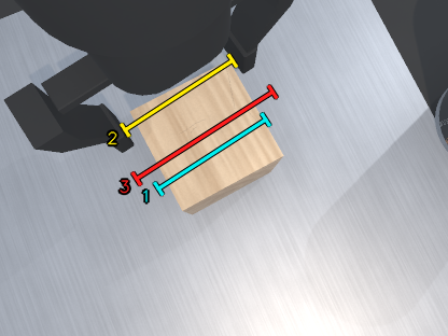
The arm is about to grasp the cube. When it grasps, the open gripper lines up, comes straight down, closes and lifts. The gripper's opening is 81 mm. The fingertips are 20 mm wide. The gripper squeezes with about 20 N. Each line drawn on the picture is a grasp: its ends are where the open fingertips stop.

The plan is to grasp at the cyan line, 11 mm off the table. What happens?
It's held firmly, and lifts cleanly.
